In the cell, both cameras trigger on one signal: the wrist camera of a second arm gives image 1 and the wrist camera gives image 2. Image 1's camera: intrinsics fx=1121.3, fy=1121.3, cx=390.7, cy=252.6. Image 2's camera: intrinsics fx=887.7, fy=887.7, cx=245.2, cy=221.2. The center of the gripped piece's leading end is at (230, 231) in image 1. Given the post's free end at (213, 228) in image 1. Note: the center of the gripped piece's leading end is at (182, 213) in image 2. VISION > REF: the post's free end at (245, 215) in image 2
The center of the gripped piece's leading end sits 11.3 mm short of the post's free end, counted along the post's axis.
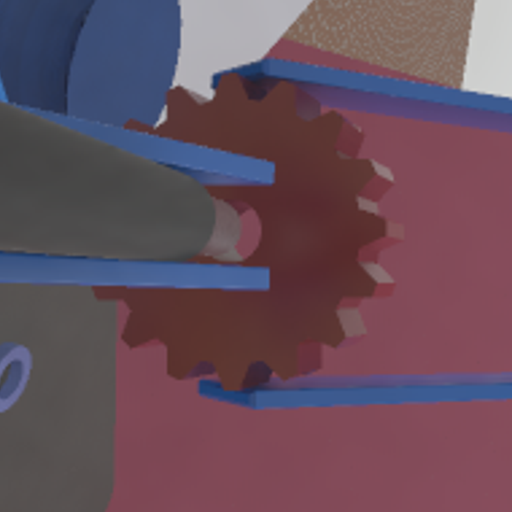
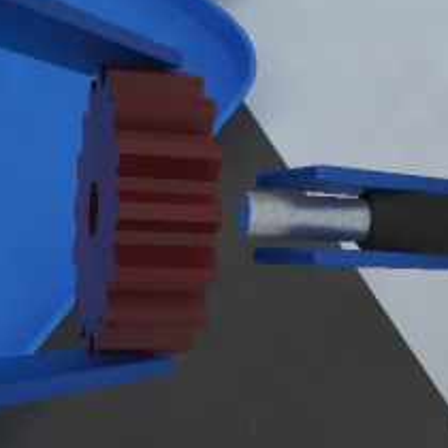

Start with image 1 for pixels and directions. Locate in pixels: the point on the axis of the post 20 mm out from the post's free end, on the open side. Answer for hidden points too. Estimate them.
(242, 234)

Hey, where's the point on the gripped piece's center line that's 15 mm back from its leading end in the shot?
(259, 235)

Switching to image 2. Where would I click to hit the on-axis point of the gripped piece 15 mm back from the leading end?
(97, 209)

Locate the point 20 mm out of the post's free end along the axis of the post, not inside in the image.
(133, 209)

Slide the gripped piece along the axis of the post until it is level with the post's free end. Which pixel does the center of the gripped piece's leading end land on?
(244, 216)

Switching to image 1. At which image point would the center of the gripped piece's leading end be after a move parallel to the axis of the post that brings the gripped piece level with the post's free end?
(213, 226)

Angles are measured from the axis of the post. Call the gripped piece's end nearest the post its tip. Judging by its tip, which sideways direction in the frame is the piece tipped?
Left
